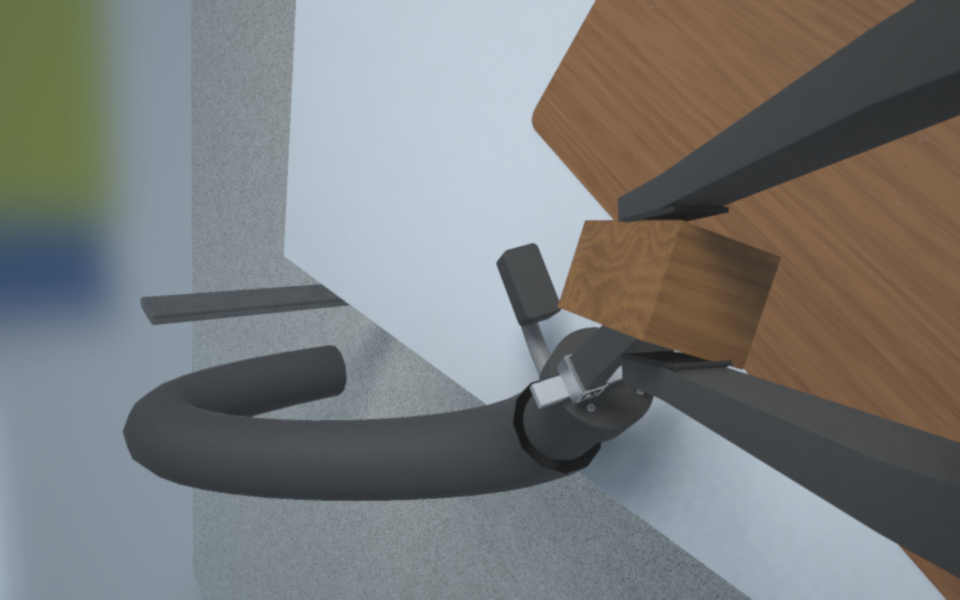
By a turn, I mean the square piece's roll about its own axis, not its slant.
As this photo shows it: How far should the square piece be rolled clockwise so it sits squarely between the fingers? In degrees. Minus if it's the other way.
-17
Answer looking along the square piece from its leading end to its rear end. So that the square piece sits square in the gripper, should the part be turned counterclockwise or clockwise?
Clockwise
